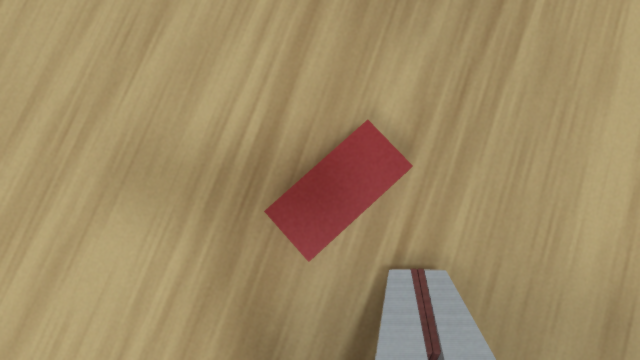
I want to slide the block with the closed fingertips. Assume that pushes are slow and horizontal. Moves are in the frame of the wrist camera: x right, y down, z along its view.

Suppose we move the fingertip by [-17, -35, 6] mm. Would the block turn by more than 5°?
Yes.
